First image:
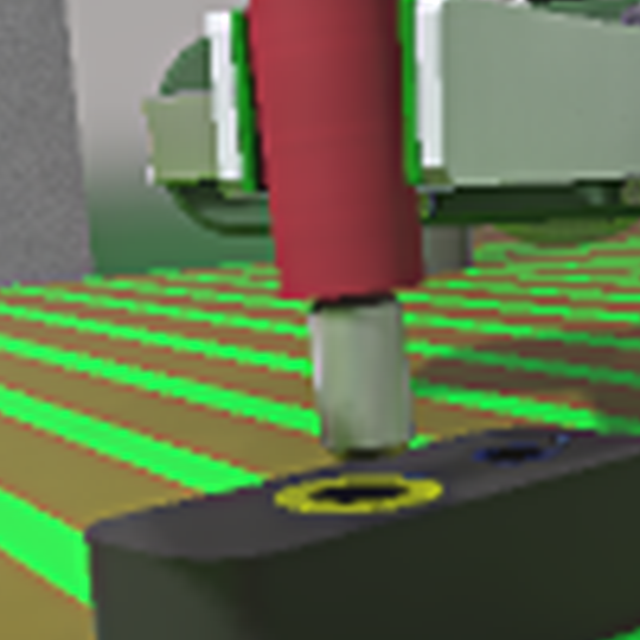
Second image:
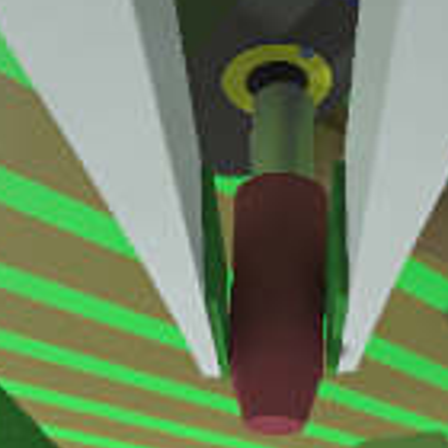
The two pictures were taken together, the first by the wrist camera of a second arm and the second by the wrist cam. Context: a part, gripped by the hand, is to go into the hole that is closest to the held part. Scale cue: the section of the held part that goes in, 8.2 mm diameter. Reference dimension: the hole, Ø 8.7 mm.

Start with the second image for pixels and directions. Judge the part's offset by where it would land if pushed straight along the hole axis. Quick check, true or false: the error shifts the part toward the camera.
True
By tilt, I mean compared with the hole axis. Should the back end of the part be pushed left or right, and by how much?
Right, 3°
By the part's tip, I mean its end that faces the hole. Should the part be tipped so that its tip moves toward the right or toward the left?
Its tip should move toward the left.
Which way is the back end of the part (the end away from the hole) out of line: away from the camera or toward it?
Toward it
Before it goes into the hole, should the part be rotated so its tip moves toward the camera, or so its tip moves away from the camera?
It should be rotated so its tip moves toward the camera.
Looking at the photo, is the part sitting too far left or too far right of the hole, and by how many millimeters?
Too far right, 0.9 mm
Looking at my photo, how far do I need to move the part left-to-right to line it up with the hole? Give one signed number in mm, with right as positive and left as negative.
-0.9 mm
